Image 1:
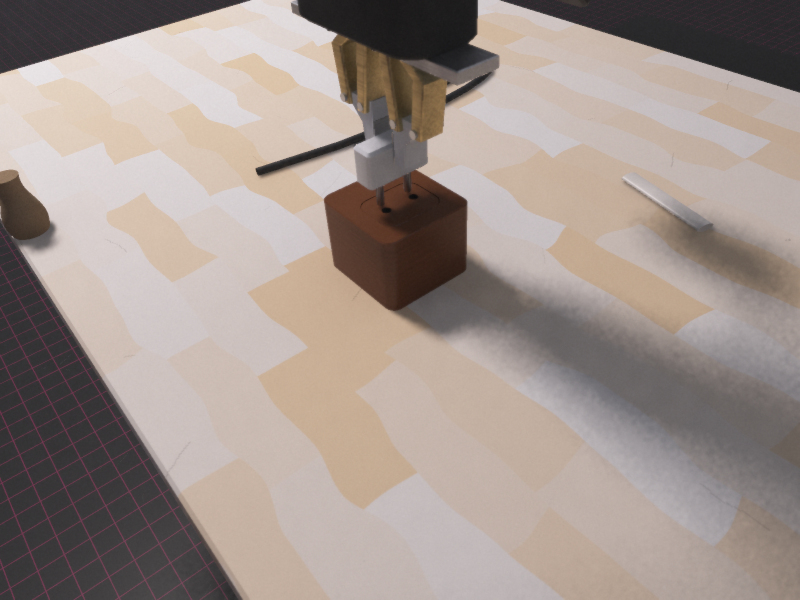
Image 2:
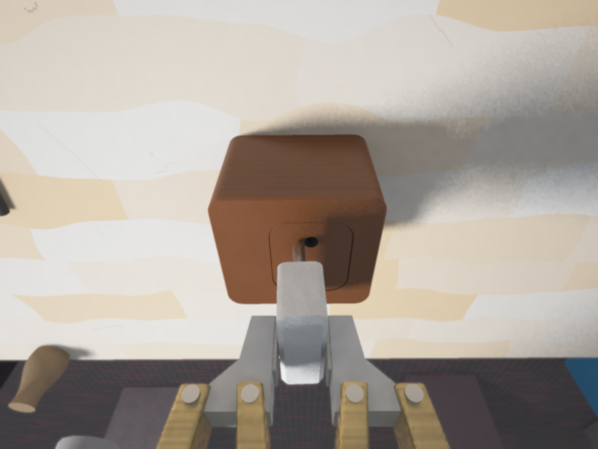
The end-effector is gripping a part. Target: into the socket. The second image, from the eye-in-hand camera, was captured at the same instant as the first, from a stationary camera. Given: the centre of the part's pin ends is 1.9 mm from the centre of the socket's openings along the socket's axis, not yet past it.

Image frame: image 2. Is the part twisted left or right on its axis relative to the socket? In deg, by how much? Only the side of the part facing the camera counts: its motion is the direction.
0°
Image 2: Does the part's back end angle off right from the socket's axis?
Yes
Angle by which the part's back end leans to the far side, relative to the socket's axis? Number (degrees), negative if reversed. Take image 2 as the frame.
1
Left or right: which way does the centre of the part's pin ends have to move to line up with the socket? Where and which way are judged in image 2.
Right
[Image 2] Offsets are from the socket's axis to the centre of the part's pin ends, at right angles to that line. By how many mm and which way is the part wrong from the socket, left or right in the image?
5 mm left
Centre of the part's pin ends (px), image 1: [394, 197]
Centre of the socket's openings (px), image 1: [400, 203]
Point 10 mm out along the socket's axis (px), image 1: [399, 187]
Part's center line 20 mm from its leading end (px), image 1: [392, 166]
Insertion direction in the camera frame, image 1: [0.06, 0.75, 0.66]
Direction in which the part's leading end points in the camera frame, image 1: [0.05, 0.73, 0.68]
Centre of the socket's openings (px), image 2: [310, 259]
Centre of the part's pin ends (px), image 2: [299, 263]
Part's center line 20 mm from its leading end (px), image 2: [300, 307]
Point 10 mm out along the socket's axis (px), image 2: [311, 279]
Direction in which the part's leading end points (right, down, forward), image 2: [-0.03, -0.67, 0.75]
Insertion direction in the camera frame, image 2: [0.00, -0.66, 0.75]
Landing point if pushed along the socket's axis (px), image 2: [299, 260]
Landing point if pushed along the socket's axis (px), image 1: [394, 200]
